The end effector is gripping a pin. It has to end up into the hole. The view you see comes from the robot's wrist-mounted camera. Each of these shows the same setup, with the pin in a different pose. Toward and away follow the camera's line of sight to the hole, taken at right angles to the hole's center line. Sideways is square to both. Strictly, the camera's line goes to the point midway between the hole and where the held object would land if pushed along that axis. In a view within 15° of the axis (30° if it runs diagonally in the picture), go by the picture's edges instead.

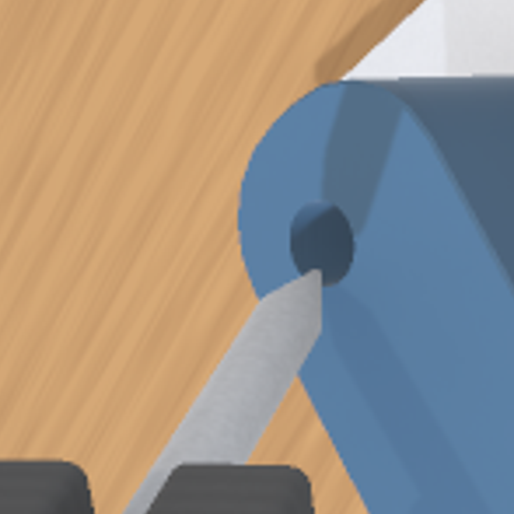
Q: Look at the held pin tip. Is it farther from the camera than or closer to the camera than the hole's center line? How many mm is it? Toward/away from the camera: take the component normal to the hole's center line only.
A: farther, 1 mm

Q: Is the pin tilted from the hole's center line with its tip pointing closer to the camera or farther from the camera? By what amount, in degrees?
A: farther, 24 deg
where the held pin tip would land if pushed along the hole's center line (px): (319, 273)

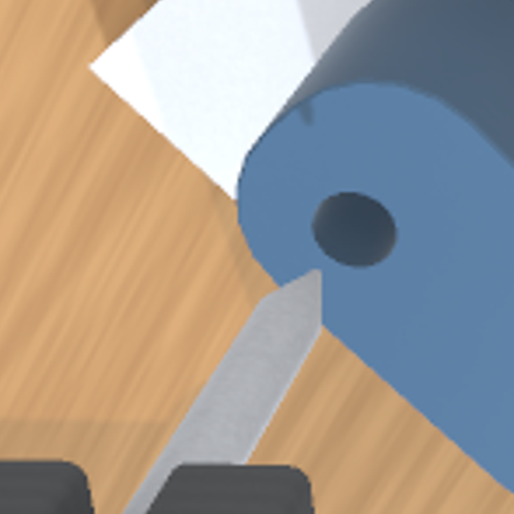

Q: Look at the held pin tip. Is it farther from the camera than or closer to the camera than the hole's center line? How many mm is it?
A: farther, 1 mm

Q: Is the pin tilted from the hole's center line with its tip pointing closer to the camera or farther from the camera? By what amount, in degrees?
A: 0 deg
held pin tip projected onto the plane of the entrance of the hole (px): (340, 234)

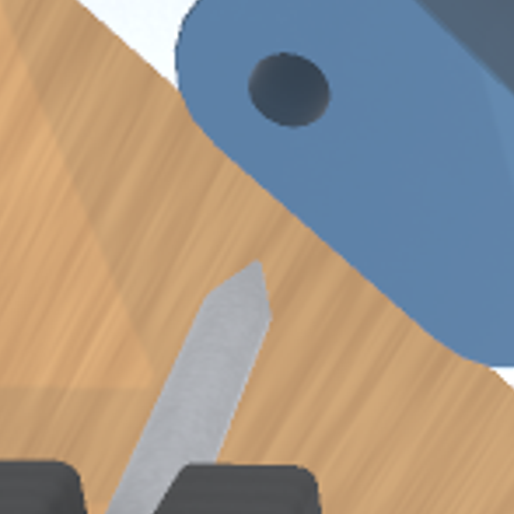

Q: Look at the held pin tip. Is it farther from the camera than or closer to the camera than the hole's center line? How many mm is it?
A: farther, 5 mm
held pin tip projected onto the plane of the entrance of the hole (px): (317, 158)

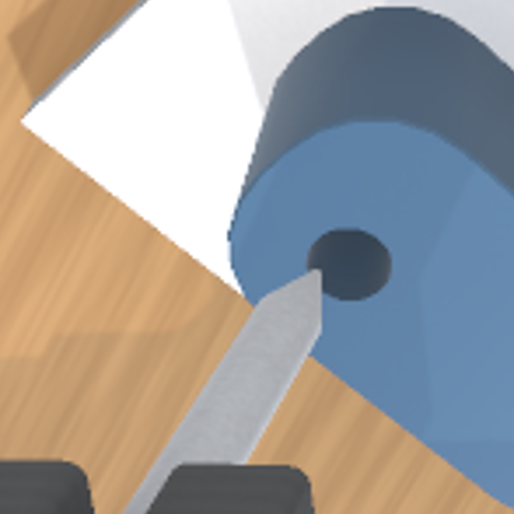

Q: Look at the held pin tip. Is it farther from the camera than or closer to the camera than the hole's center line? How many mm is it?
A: closer, 4 mm
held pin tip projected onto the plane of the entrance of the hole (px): (327, 224)

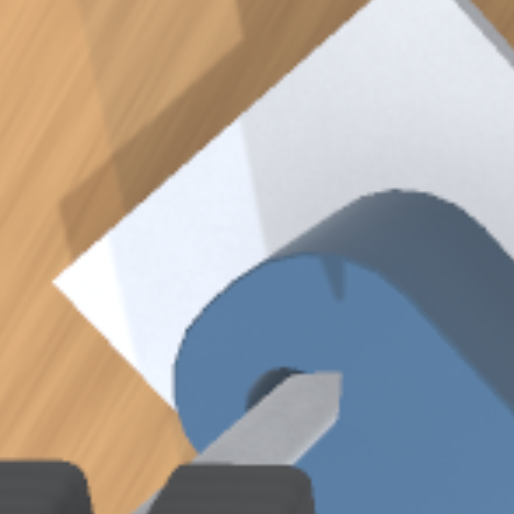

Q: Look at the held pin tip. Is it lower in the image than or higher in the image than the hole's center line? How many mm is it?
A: higher, 5 mm

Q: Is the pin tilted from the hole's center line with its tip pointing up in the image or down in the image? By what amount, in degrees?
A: 0 deg
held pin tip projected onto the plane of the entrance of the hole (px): (351, 362)

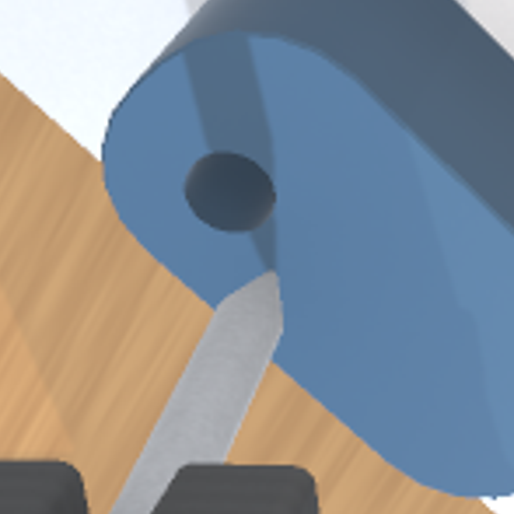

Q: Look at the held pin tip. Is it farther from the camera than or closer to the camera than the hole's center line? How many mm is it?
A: farther, 5 mm

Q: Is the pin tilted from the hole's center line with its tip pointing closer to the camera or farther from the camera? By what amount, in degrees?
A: farther, 1 deg
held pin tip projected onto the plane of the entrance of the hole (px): (272, 273)

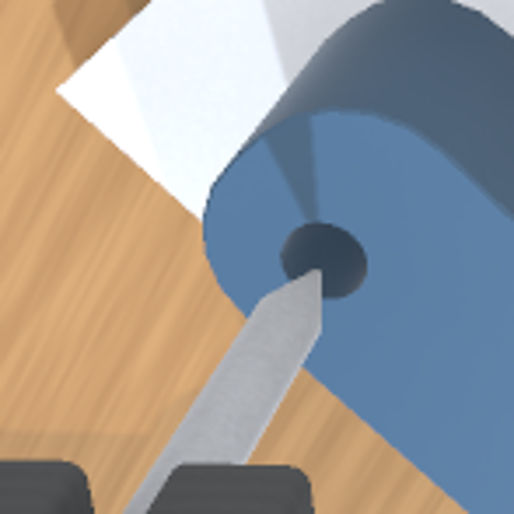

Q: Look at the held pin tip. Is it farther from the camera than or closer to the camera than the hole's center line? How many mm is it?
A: 0 mm

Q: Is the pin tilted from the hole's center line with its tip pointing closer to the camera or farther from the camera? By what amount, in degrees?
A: 0 deg
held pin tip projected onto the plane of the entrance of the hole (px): (324, 261)
